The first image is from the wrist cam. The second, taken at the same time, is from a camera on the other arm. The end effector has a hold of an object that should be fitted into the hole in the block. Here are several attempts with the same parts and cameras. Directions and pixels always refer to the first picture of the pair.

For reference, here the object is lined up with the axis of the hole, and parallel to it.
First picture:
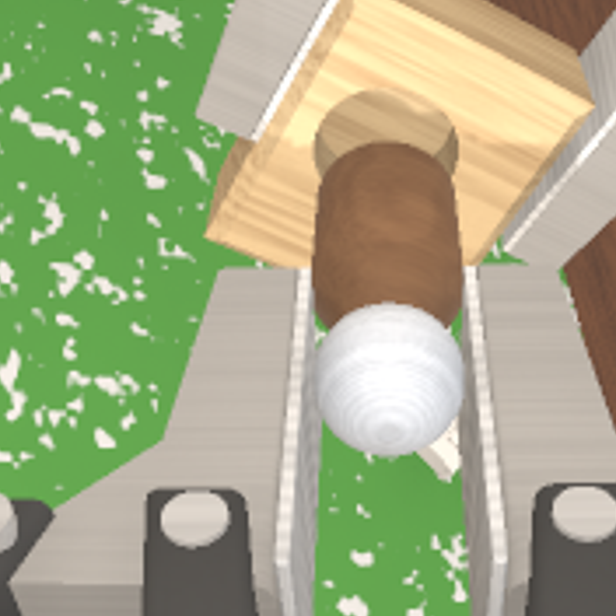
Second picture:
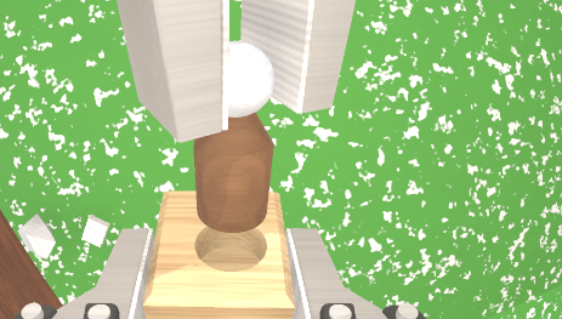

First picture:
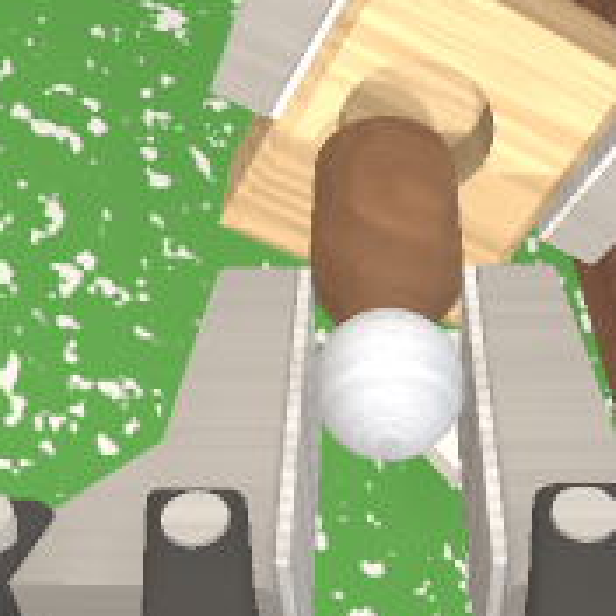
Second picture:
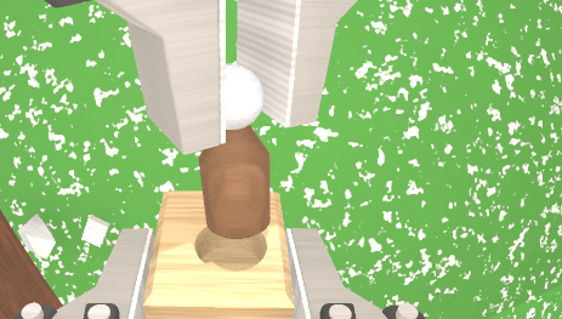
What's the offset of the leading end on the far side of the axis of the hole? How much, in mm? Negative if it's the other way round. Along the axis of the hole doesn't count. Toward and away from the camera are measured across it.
3
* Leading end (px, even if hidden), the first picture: [385, 169]
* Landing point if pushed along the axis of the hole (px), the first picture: [385, 152]

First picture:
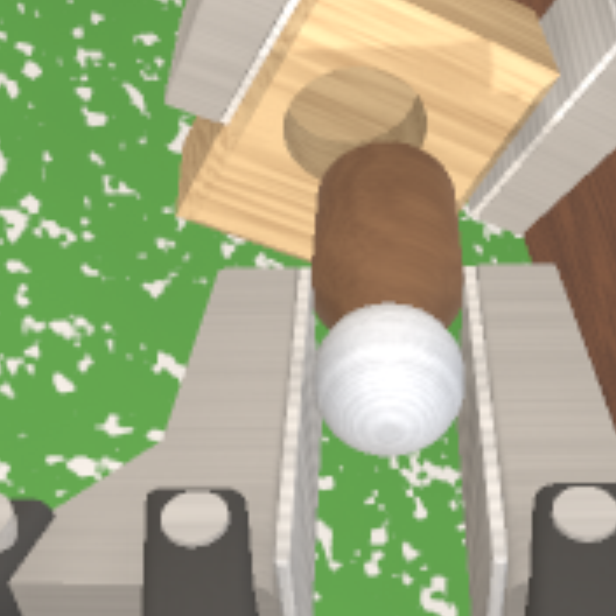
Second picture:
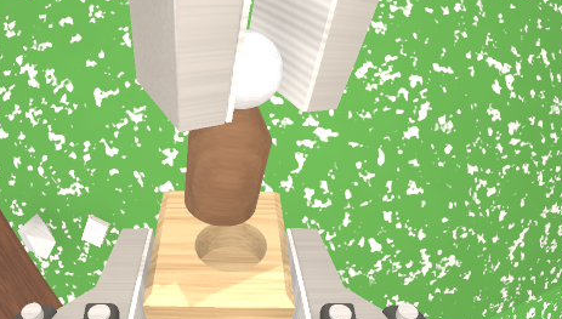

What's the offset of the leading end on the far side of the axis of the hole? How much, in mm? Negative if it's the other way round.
1
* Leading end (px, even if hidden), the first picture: [386, 199]
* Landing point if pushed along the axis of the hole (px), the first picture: [376, 131]

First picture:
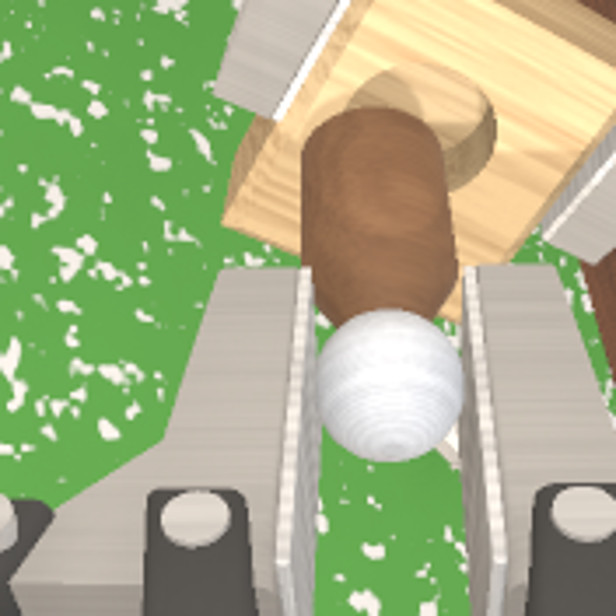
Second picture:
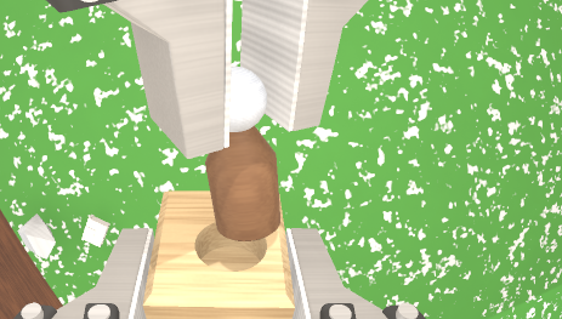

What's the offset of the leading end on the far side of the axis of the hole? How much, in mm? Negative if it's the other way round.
1
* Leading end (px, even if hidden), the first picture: [371, 158]
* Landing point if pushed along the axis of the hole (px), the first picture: [371, 140]

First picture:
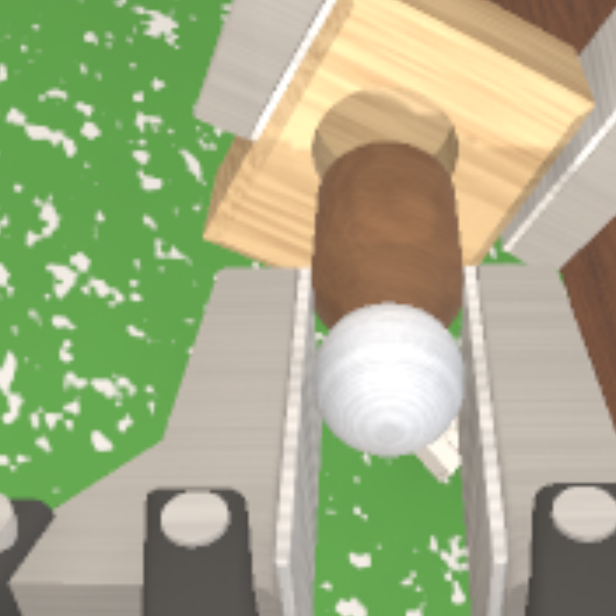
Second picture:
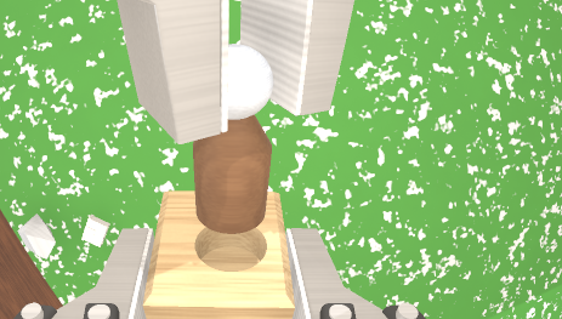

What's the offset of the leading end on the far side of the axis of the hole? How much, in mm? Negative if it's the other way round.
1
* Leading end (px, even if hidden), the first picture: [386, 199]
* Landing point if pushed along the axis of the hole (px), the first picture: [385, 155]
